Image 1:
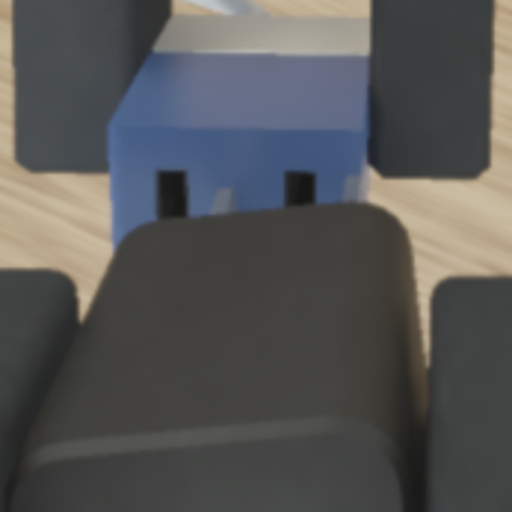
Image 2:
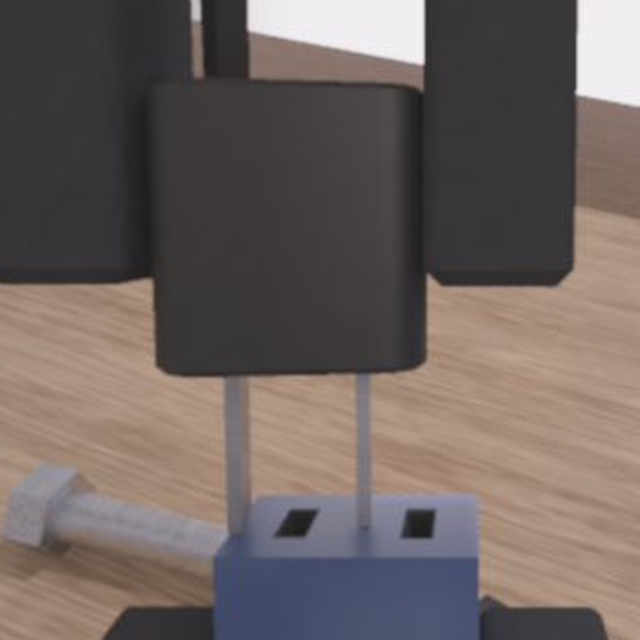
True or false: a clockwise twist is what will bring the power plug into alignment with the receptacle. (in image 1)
True

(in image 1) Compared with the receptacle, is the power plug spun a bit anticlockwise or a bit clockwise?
anticlockwise

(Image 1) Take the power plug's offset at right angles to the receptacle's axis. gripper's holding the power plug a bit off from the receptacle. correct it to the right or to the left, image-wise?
to the left

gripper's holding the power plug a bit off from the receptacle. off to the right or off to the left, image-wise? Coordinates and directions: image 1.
to the right

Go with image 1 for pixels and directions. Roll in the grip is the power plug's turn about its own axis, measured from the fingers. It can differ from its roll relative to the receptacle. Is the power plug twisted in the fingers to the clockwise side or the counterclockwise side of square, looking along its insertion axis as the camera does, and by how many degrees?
the counterclockwise side, 7 degrees

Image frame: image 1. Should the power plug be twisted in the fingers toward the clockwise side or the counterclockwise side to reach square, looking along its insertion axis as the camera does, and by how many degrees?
the clockwise side, 7 degrees

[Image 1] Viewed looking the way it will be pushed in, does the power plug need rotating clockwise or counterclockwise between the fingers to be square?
clockwise
